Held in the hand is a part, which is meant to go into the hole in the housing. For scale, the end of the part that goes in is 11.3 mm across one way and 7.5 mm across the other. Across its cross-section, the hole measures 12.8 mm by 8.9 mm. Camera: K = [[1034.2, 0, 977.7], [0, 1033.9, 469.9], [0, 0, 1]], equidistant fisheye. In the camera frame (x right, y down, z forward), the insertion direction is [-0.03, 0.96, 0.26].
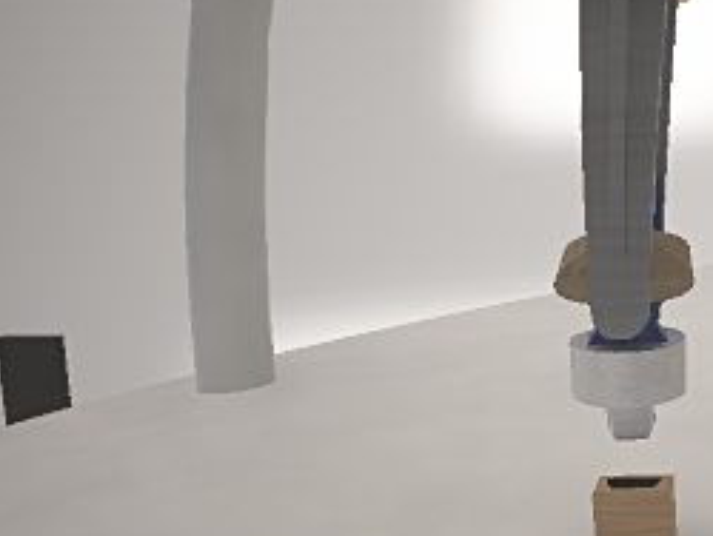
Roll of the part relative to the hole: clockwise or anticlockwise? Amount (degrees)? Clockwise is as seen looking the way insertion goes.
Can't tell exactly from this view: probably between 5.0° clockwise and 23.0° anticlockwise. A closer look or another angle would help.
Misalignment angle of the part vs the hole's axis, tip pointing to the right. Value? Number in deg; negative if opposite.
0.3
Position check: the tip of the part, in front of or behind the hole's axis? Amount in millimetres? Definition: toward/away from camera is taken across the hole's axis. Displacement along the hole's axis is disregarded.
Hard to tell from this view: somewhere between 3.0 mm behind and 13.0 mm behind. I'd look again from closer, or from another side.
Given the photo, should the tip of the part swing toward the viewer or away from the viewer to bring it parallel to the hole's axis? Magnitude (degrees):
Toward, 11.6°
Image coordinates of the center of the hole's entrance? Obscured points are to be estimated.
x=633, y=482
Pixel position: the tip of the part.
x=631, y=434
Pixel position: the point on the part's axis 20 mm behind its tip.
x=627, y=352
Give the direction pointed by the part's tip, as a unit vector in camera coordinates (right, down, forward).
[-0.09, 0.89, 0.44]
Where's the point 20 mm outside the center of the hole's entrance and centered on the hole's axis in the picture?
x=629, y=395
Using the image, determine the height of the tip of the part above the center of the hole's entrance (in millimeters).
9.9 mm
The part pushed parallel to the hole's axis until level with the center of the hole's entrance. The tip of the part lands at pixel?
x=634, y=476
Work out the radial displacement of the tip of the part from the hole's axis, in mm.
5.7 mm
